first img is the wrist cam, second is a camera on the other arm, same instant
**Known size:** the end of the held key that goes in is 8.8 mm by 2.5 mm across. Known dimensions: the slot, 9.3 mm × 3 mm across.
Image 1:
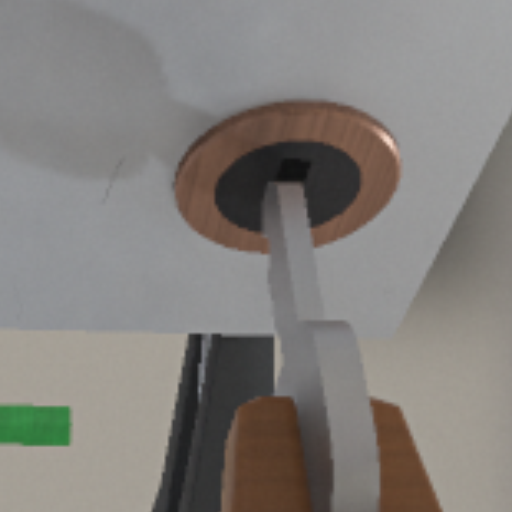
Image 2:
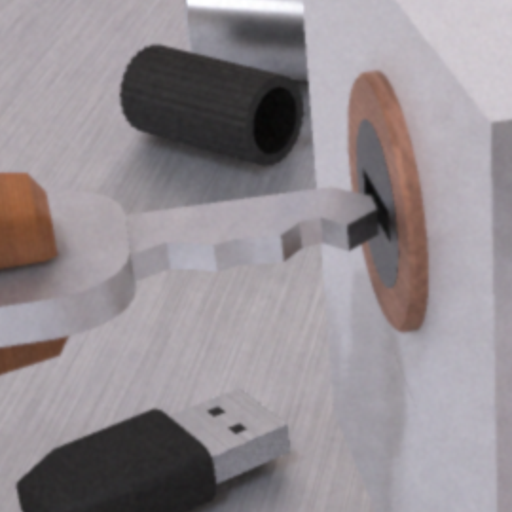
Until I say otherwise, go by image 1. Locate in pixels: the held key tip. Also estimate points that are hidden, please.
(277,191)

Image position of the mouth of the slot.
(287,189)

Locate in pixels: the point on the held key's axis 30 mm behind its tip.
(316,445)

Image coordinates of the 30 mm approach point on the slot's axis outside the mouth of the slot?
(330,453)

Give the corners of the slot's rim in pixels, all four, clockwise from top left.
(282,158), (312,159), (291,218), (263,217)

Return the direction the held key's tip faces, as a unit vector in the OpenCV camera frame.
[0.03, -0.77, 0.64]

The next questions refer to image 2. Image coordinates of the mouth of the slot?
(377,204)

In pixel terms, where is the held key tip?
(374,215)

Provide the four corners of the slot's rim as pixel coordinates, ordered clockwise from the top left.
(363,166), (389,211), (391,243), (365,197)

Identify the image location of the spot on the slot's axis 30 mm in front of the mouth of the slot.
(20,256)

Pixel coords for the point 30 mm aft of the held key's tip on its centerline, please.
(19,265)

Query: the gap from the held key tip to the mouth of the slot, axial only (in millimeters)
0.3 mm

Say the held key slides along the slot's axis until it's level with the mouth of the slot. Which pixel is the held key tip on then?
(377,215)

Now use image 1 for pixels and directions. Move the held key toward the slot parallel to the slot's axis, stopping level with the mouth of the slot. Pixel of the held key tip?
(277,189)

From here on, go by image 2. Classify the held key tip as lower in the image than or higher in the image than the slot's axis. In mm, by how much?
lower, 0.9 mm

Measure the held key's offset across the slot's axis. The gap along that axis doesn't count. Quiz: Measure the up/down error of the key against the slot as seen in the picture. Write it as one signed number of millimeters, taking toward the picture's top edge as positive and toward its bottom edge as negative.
-0.9 mm

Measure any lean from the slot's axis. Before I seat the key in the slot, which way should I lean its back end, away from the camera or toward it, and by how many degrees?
Toward the camera, by 4 degrees.

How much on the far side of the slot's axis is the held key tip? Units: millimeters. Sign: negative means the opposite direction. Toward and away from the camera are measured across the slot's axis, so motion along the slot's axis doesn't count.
0.4
